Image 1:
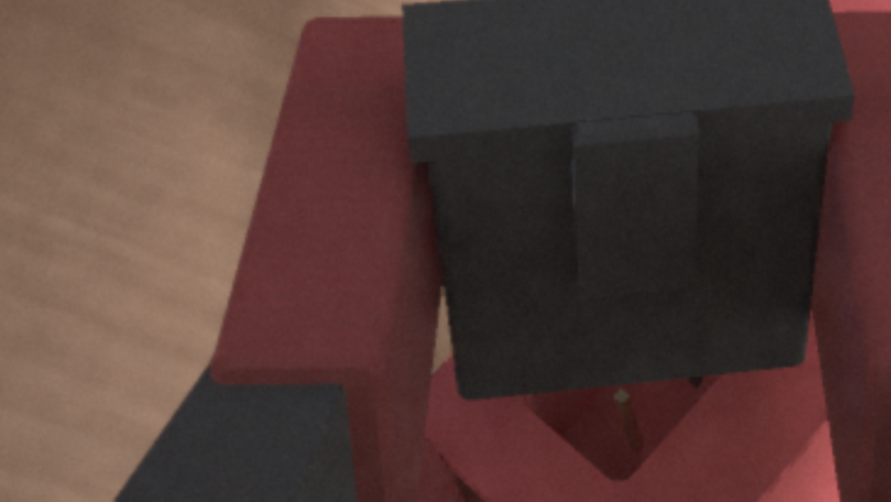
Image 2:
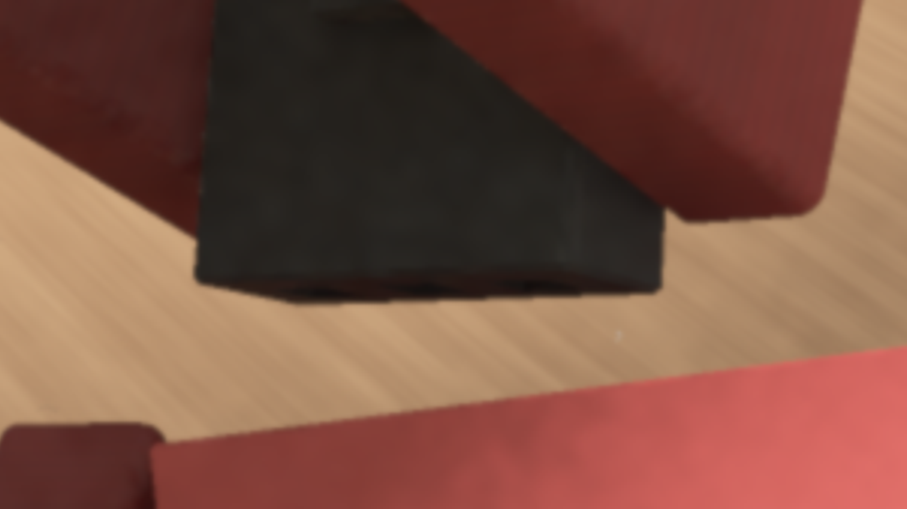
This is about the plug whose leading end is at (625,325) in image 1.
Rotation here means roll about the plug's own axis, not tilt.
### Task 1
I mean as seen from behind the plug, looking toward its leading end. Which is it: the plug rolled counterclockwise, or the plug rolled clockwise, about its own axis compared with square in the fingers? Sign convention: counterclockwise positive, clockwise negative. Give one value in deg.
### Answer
6

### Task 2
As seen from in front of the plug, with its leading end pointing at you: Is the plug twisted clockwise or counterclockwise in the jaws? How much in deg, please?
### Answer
clockwise, 6°

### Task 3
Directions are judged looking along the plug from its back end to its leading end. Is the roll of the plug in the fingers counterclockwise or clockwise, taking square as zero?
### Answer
counterclockwise

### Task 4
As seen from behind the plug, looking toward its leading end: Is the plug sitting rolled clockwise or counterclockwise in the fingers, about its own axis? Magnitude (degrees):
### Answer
counterclockwise, 6°

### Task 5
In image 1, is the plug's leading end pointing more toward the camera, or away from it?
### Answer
away
